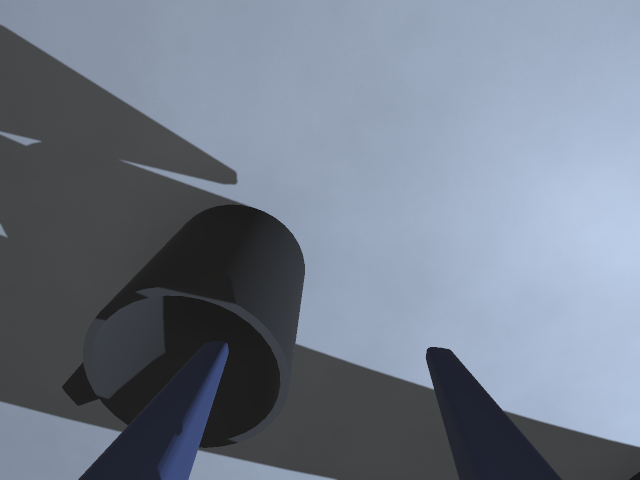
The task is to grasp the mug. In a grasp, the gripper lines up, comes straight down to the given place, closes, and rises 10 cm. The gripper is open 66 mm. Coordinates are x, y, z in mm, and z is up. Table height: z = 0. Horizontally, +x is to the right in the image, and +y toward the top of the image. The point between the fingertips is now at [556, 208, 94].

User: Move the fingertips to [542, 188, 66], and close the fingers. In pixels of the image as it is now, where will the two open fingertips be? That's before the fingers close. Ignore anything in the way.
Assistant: [217, 342] and [373, 346]

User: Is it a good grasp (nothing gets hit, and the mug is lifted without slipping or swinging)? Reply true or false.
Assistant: true
